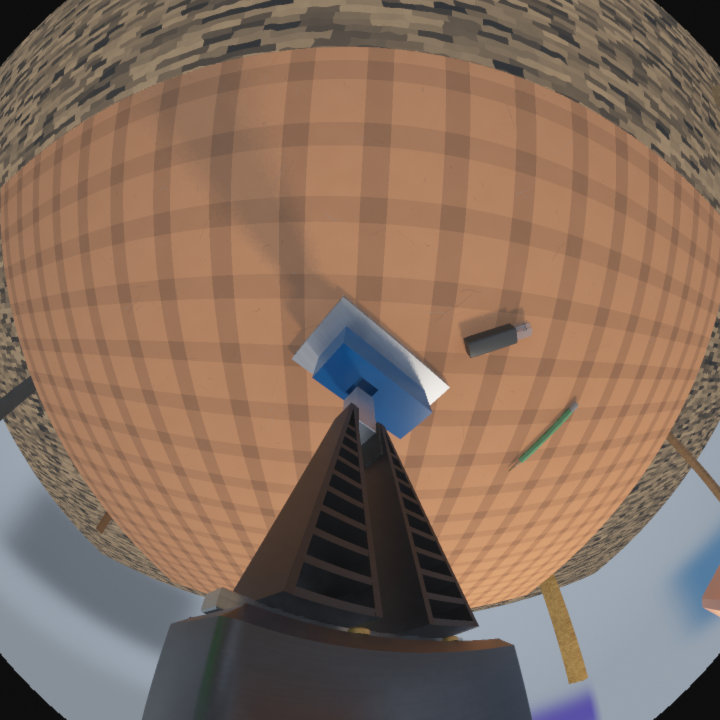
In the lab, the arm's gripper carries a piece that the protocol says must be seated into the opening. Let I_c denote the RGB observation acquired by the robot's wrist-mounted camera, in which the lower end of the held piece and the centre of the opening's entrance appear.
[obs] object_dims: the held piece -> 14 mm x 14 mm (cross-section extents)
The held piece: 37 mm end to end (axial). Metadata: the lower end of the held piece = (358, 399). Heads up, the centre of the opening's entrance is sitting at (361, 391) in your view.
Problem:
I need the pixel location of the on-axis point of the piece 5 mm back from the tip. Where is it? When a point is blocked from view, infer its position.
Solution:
(358, 403)
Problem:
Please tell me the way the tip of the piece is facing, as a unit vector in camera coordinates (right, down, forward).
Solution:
[0.00, -0.39, 0.92]
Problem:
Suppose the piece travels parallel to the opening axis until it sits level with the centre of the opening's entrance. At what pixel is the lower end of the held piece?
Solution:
(358, 395)
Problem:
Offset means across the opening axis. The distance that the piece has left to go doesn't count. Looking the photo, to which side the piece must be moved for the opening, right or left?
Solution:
Right
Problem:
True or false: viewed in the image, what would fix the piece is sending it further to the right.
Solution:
True
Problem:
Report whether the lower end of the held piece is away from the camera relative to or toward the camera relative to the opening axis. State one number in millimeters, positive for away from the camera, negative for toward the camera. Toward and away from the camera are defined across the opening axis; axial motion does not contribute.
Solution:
3.2
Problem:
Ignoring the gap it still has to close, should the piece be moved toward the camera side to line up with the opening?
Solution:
Yes
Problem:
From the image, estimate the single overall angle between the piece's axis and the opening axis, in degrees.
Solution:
3°
